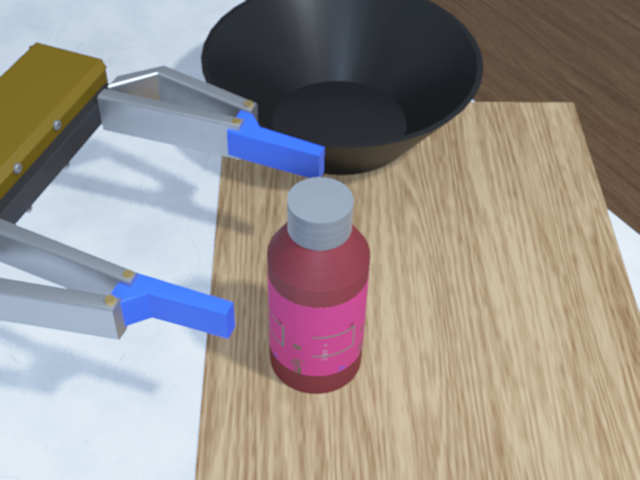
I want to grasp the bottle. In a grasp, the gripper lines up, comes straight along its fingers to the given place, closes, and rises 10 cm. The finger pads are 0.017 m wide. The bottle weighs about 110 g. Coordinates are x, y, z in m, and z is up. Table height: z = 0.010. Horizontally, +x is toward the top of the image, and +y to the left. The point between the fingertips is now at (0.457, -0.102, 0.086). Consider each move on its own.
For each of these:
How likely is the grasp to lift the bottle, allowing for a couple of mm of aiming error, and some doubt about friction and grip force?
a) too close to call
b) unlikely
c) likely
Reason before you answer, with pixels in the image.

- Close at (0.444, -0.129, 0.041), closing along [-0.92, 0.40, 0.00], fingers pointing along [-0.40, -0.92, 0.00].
Open fingertips: (294, 401) and (374, 253)
Their height above the table: 0.031 m
Way in: clear.
The fingers overlap it by 0.033 m from their tips.
Width at the pads: 0.045 m
Once gripped, the pads press on it head-on.
Weight: about 110 g
Center of mass: (317, 295)
The pads can hold that.
Answer: c

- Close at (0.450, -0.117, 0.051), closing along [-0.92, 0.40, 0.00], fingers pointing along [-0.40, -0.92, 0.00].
Open fingertips: (267, 376) and (351, 230)
Their height above the table: 0.041 m
Way in: clear.
The fingers overlap it by 0.020 m from their tips.
Width at the pads: 0.045 m
Once gripped, the pads press on it about 10° from head-on.
Weight: about 110 g
Center of mass: (317, 295)
The pads can hold that.
Answer: c
